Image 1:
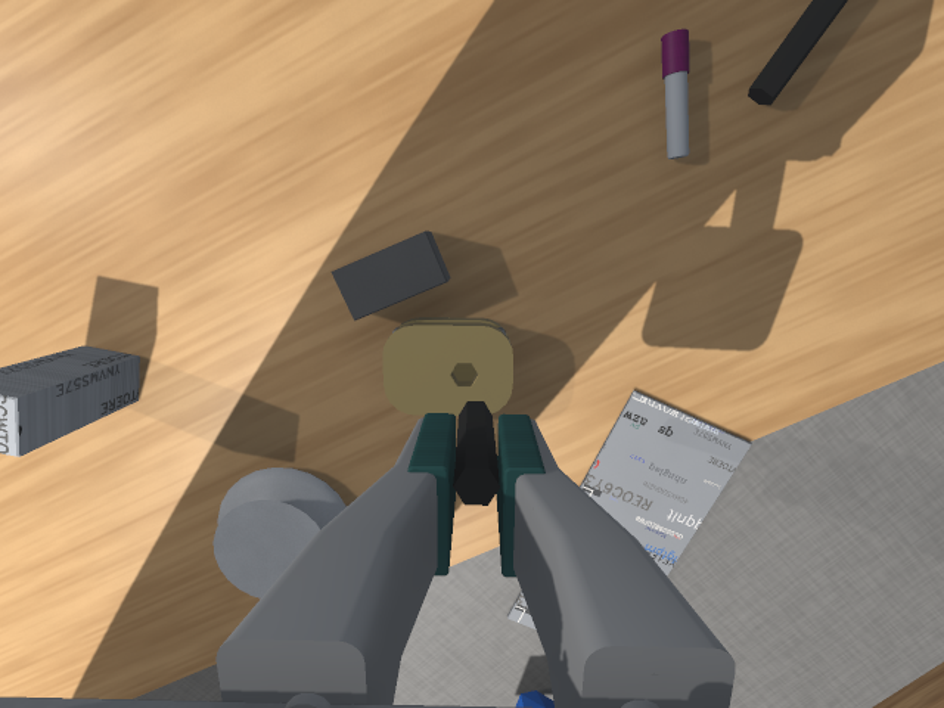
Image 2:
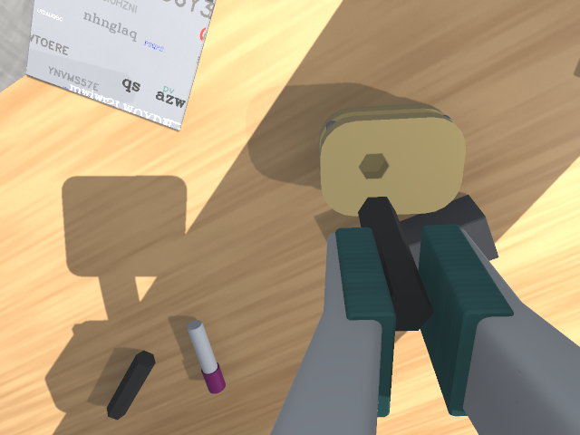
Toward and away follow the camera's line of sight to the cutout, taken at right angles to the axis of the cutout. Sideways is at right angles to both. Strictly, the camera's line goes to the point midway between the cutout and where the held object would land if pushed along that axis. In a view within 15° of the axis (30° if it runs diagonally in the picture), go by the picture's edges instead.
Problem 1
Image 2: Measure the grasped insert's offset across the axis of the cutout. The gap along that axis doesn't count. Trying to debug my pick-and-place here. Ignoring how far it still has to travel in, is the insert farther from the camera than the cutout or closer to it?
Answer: Closer
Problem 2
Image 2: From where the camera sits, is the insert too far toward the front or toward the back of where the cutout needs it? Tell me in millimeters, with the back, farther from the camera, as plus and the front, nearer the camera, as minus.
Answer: -3.5 mm
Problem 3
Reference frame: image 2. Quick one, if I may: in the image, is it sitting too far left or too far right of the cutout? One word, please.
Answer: left
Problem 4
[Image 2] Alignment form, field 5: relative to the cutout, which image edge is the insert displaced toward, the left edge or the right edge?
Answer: Left edge
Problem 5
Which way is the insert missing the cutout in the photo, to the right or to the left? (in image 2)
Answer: It's missing it to the left.
